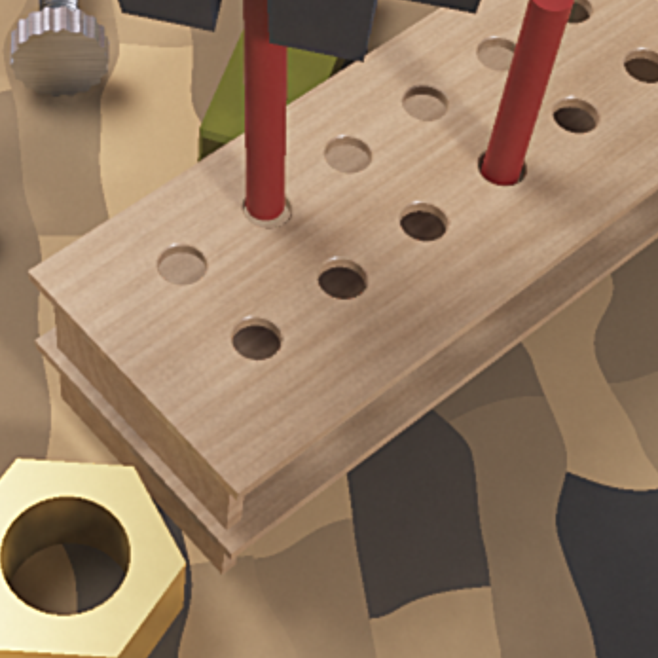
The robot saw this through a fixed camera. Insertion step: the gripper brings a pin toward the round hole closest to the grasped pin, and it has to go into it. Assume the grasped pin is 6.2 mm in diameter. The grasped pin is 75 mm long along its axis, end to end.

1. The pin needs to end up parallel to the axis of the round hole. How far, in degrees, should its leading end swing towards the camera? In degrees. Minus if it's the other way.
0

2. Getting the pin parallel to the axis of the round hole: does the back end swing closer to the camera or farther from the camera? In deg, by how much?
0°

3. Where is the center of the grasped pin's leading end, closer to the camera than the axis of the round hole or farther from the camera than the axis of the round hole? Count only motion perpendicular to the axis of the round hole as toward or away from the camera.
Closer

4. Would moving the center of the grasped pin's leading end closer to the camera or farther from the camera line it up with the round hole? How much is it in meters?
Farther, 0.0007 m
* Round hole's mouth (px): (267, 207)
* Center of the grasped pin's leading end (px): (265, 205)
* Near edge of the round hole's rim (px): (265, 226)
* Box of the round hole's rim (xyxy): [243, 188, 291, 226]
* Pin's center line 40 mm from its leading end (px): (265, 27)
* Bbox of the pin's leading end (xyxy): [246, 190, 284, 220]
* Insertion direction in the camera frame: [-0.01, 0.55, 0.84]
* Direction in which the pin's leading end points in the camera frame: [0.06, 0.56, 0.83]
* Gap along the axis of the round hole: 0.0014 m
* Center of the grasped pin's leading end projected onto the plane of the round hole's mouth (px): (264, 210)
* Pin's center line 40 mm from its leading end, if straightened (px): (284, 29)
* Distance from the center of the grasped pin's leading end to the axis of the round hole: 0.0008 m
